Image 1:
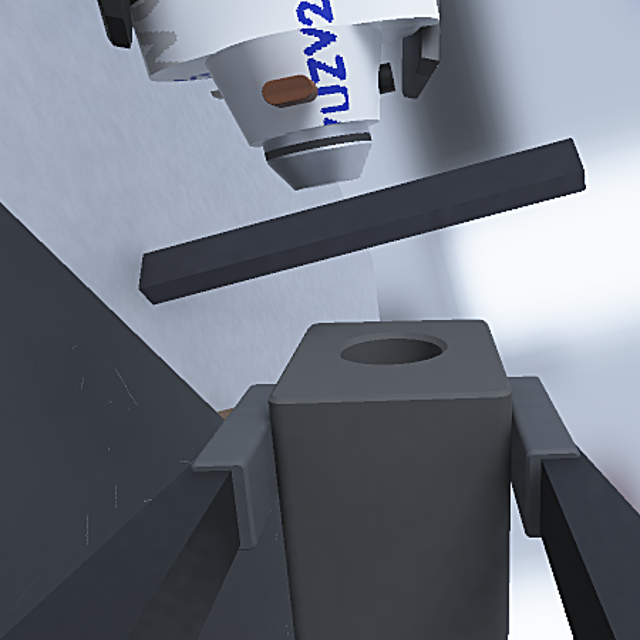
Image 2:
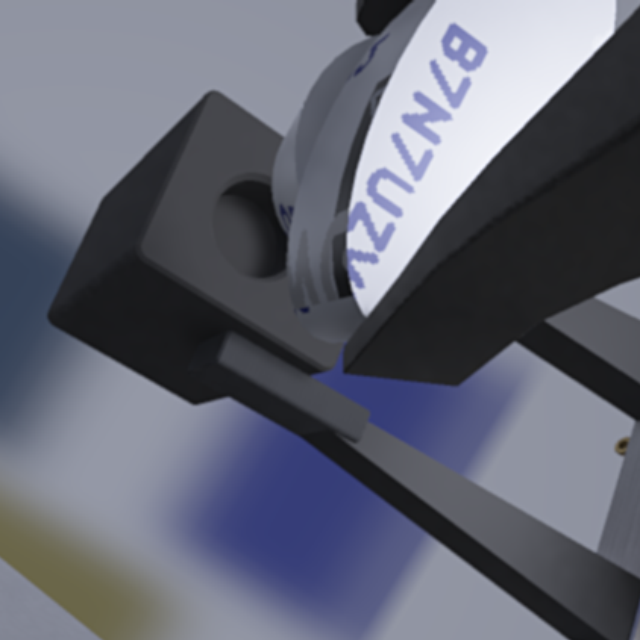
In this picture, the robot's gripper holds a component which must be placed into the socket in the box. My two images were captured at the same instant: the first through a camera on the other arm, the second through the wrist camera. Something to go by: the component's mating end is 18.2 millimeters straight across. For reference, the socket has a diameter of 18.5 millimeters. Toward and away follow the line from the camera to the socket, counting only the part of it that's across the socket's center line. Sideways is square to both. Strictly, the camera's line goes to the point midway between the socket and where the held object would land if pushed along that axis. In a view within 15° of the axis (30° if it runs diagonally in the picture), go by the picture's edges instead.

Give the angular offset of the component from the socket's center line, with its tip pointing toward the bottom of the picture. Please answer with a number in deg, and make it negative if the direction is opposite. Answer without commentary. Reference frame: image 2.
-3

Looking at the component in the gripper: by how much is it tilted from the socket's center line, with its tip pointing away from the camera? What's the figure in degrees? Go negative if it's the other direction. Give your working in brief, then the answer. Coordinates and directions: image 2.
If it were straight, the component would be seen about 41° from end-on
It's seen about 31° from end-on
Its rear end leans 41 - 31 = 10° nearer to the camera, so its tip points further from the camera
Answer: 10

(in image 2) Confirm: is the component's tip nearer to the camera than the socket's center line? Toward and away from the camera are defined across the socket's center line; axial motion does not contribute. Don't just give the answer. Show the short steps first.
Image 2: tip at (317, 201), socket at (259, 227)
Image 1: tip at (327, 184), socket at (391, 347)
Let g be the gap along the axis, d the offset away from image 2's camera, and s the offset downward in image 2
s ≈ 1.3 mm
In image 2 it looks 8.7 mm out along the axis: 0.61 g + 0.79 d - 0.01 s = 8.7
In image 1 it looks 28.7 mm out along the axis: 0.96 g - 0.16 d - 0.23 s = 28.7
Solving: g = 28.4 mm, d = -10.9 mm
Answer: Yes
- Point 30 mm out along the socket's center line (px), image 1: (383, 175)
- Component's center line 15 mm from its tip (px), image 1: (305, 92)
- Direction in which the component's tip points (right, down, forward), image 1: [0.19, 0.94, 0.29]
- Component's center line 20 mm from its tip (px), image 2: (399, 162)
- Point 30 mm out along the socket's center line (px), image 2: (371, 159)
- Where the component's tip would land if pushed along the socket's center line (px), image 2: (219, 259)
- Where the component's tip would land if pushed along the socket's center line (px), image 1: (339, 341)

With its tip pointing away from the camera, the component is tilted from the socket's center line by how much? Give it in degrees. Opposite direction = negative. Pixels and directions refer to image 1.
-4

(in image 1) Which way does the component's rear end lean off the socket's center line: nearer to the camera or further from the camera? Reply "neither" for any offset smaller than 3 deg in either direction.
Further

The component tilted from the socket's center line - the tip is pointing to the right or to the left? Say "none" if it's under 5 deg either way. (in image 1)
Right

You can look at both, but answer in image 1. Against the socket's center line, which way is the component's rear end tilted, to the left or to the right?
Left
